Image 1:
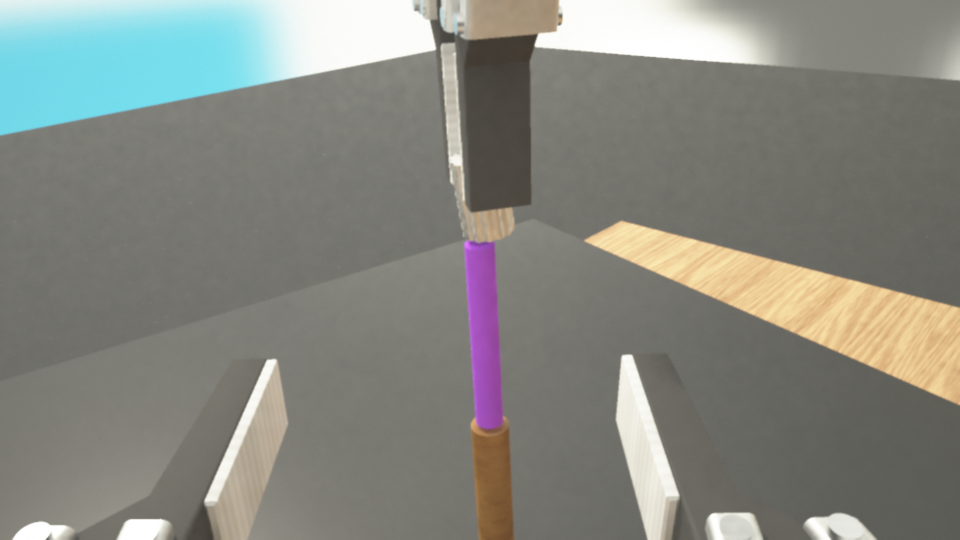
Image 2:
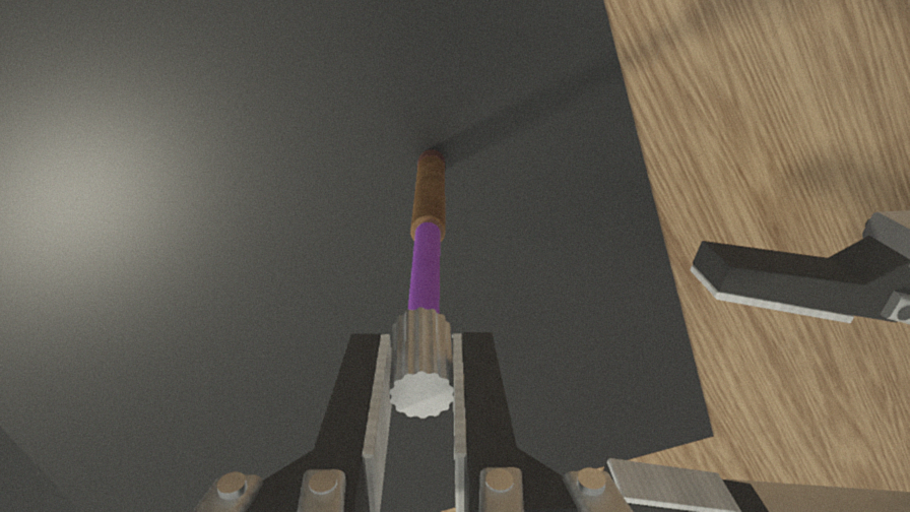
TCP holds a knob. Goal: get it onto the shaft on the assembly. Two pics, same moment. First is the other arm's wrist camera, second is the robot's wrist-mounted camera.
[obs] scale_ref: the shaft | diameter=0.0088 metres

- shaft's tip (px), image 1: (479, 241)
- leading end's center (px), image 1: (489, 230)
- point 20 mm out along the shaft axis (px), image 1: (475, 174)
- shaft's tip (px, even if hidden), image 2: (422, 333)
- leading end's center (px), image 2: (421, 330)
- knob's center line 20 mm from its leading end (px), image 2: (422, 386)
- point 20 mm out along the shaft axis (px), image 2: (419, 382)
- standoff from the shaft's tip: 2.8 mm
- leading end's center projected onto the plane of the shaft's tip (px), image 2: (421, 324)
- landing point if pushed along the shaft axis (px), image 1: (489, 239)

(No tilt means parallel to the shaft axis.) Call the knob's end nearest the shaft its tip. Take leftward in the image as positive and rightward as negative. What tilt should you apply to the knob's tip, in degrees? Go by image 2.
-3°

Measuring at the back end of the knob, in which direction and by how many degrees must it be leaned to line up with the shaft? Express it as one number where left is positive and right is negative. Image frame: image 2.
+3°

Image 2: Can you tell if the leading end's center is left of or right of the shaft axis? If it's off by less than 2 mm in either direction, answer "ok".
ok

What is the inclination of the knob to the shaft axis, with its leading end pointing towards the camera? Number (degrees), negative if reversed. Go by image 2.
7

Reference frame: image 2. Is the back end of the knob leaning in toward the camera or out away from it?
away

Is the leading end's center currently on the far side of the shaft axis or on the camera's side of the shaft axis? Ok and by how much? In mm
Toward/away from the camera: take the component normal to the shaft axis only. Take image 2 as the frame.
camera's side, 3.1 mm

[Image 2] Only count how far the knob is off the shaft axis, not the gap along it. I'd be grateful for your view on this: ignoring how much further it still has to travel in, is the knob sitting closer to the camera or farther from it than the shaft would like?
closer

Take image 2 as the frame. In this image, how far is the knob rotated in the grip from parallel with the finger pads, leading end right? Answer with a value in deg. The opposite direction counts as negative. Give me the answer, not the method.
-2

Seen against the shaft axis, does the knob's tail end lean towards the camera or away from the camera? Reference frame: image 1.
towards

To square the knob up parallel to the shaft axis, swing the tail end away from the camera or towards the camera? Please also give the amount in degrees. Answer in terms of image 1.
away, 4°
